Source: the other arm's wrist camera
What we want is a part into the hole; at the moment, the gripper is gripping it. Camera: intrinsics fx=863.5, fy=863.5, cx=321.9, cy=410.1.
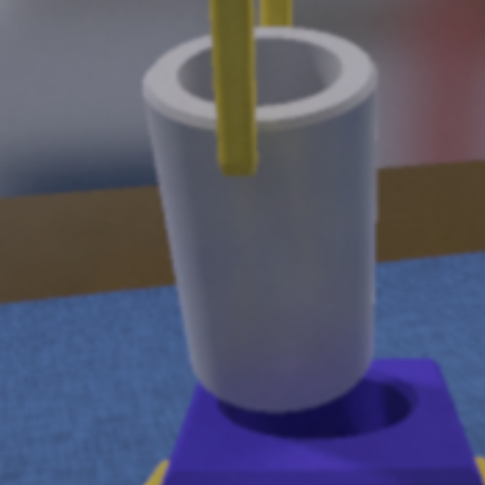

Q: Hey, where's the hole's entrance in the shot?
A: (318, 397)
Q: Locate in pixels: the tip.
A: (282, 347)
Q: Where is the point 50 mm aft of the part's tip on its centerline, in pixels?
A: (264, 122)
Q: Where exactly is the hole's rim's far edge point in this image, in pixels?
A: (316, 366)
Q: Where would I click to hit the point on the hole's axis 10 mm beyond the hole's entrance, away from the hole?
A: (317, 354)
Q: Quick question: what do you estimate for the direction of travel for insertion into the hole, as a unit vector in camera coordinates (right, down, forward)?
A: [0.01, 0.92, 0.39]
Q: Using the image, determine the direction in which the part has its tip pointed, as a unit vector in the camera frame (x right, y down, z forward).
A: [0.03, 0.72, 0.70]
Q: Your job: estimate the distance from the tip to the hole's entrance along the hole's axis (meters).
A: 0.0117 m
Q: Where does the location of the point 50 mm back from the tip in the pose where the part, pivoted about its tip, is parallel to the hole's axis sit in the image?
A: (273, 95)
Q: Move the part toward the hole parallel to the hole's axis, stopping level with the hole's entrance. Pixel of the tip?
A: (283, 399)
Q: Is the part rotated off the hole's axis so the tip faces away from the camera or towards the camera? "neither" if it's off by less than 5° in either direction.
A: away
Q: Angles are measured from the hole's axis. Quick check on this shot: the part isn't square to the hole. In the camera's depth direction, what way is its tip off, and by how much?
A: Away from the camera, 22°
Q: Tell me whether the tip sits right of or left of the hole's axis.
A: left
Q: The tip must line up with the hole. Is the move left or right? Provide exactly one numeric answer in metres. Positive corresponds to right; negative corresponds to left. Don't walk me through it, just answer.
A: 0.0074
